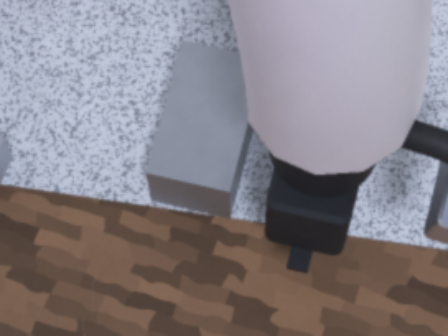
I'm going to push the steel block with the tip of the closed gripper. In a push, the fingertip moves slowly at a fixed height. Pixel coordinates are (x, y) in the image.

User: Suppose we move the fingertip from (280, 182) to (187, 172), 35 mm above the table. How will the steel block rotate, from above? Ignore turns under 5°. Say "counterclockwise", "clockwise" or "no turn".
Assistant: clockwise
